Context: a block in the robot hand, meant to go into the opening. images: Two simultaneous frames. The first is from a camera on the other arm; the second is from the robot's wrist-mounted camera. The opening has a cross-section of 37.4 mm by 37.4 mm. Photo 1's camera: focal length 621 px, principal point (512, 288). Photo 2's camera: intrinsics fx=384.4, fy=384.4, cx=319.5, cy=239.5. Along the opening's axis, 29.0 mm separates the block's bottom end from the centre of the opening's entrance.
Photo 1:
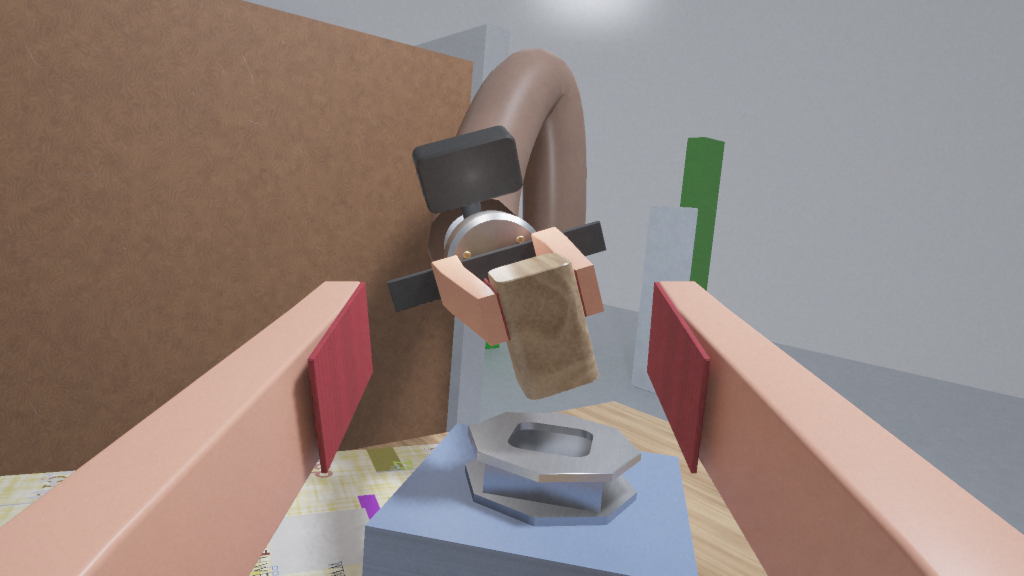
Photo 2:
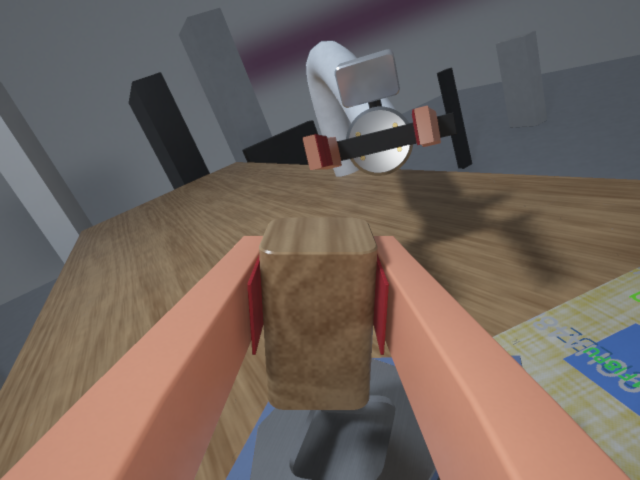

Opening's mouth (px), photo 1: (551, 438)
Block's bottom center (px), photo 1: (556, 378)
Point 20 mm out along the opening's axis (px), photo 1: (555, 396)
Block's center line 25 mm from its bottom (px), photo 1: (543, 328)
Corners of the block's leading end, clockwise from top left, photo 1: (516, 377), (580, 357), (601, 379), (530, 402)
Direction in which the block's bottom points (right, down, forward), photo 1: [0.25, 0.94, 0.23]
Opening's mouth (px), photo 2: (343, 434)
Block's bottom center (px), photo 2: (318, 375)
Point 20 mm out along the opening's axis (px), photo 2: (325, 396)
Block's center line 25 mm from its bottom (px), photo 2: (318, 314)
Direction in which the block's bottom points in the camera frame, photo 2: [0.00, 0.94, 0.34]
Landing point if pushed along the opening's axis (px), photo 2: (344, 430)
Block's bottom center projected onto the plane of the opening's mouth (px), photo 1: (551, 439)

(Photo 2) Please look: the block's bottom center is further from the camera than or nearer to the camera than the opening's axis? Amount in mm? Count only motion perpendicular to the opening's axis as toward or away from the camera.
Further, 1 mm

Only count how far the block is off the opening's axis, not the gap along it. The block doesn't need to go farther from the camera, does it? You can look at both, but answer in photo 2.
No, it doesn't.

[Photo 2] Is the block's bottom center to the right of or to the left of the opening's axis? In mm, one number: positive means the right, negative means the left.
+1

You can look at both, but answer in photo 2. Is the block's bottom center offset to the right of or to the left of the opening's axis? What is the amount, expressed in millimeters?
Right, 1 mm

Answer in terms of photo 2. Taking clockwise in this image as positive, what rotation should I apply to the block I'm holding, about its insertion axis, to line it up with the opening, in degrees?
+22°

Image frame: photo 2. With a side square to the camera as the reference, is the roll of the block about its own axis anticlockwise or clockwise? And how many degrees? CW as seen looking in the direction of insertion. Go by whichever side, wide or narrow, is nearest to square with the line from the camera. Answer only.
0°

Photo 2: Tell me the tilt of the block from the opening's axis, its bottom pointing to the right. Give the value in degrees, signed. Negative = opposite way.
-20

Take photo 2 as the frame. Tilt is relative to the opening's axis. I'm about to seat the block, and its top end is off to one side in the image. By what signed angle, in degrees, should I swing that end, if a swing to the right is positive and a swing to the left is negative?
-20°

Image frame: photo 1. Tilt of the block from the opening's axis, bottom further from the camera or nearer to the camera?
Further

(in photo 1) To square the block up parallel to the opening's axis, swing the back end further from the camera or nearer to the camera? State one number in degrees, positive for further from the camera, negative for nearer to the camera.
+9
